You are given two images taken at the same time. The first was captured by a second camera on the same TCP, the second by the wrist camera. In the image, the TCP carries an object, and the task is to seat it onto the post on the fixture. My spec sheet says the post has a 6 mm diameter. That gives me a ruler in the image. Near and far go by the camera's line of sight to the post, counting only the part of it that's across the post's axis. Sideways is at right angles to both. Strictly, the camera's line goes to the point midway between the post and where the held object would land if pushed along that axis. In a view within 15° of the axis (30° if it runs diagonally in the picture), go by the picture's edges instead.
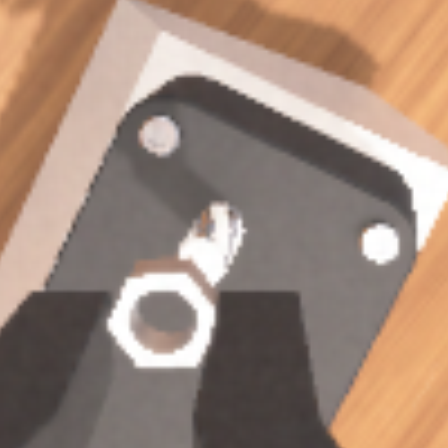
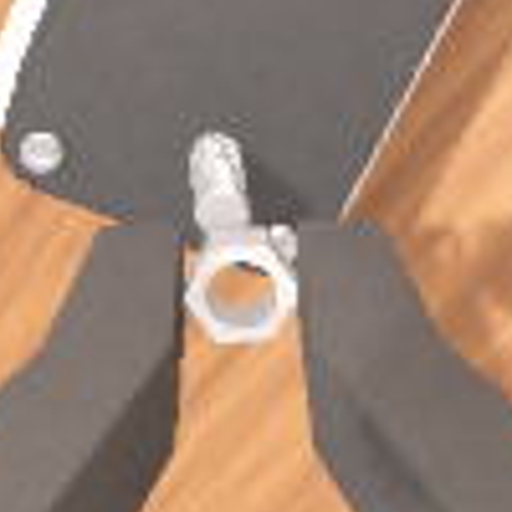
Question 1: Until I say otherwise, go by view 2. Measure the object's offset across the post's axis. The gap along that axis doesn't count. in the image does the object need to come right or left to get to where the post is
left

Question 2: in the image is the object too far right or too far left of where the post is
too far right

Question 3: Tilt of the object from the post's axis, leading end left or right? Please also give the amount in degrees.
right, 3°

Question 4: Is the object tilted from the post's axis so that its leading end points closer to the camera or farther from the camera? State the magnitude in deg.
farther, 5°

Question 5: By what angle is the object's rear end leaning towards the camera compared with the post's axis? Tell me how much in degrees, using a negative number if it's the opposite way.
5
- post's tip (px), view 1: [200, 263]
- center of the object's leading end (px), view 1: [169, 301]
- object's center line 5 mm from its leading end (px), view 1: [163, 321]
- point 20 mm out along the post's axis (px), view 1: [168, 322]
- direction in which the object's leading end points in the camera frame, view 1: [0.00, -0.21, 0.98]
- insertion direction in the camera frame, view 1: [0.06, -0.14, 0.99]
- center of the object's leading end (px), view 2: [241, 273]
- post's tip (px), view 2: [222, 216]
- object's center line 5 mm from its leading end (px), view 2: [241, 294]
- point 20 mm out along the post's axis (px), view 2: [233, 306]
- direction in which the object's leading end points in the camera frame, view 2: [-0.02, -0.31, 0.95]
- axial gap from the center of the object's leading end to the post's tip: 13.5 mm
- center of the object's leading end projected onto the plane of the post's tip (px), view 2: [233, 215]
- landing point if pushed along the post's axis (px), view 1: [190, 263]
